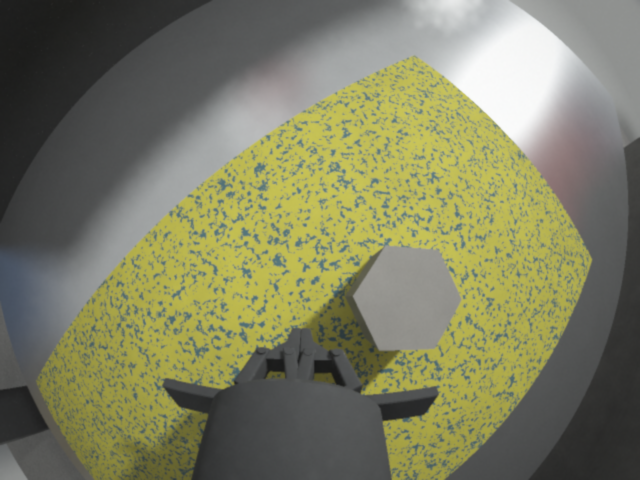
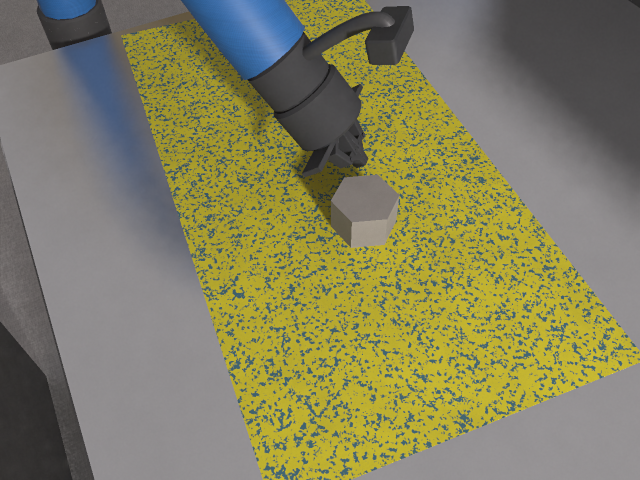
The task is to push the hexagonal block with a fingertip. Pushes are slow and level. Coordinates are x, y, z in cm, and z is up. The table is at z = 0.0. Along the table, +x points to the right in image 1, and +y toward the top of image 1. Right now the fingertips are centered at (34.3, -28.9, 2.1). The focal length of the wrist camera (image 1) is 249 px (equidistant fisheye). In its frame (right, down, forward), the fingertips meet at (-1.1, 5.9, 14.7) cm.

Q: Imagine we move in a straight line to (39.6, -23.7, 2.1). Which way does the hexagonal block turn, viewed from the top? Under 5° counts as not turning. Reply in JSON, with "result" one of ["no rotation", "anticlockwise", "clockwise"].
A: {"result": "clockwise"}

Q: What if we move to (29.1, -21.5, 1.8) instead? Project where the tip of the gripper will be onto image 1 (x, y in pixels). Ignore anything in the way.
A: (228, 221)

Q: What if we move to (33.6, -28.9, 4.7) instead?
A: (284, 342)

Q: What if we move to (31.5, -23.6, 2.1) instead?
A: (258, 251)
